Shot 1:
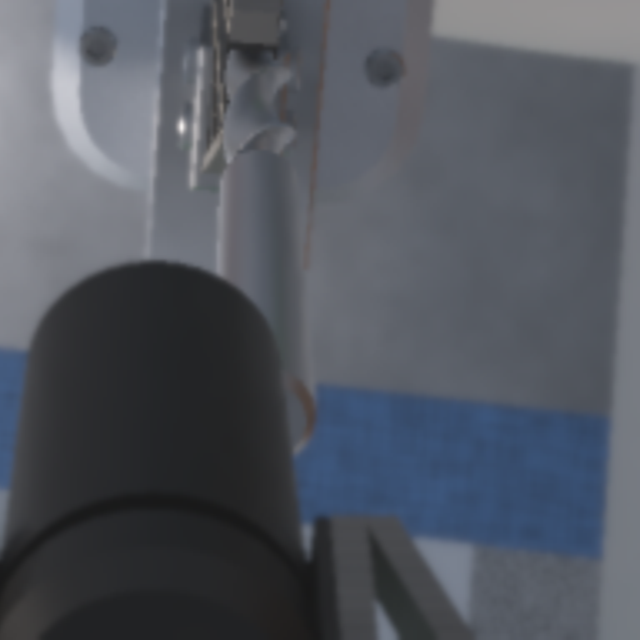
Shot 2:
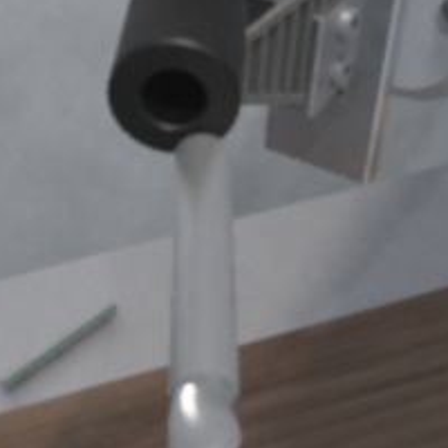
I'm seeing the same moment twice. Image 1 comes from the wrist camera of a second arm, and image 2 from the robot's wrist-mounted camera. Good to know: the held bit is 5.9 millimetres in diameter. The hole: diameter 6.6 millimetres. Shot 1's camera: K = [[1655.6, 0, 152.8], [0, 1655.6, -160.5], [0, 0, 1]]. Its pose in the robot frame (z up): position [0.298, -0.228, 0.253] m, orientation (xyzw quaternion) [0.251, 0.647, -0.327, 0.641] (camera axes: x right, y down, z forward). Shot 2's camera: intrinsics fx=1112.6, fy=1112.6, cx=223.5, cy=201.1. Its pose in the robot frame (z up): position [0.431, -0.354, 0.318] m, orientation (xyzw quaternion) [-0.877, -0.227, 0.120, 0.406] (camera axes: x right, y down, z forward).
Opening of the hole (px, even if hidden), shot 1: (153, 371)
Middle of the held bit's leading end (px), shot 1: (263, 420)
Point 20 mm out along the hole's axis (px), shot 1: (153, 198)
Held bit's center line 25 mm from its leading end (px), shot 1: (260, 230)
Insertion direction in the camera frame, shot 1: [0.00, 0.26, -0.97]
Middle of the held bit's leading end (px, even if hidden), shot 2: (202, 153)
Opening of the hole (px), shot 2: (173, 100)
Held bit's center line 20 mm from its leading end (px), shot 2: (203, 287)
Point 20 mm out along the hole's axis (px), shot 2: (153, 219)
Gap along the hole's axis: 0.4 mm
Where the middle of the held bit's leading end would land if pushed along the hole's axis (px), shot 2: (202, 151)
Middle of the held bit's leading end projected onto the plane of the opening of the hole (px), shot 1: (263, 424)

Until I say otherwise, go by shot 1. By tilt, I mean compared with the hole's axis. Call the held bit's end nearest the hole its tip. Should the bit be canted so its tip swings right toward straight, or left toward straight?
Right

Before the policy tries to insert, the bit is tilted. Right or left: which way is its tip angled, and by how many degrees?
Left, 3 degrees

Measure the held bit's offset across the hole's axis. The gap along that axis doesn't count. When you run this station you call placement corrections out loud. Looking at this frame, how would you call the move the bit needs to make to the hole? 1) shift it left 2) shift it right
1

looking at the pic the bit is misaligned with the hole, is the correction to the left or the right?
to the left

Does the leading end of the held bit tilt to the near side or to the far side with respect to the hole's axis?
Near side

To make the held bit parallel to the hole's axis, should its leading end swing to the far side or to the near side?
Far side

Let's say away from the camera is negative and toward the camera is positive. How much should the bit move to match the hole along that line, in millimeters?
+3.6 mm

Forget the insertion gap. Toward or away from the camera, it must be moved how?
Toward the camera

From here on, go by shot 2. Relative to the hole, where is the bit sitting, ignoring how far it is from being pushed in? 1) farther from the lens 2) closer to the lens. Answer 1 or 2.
1
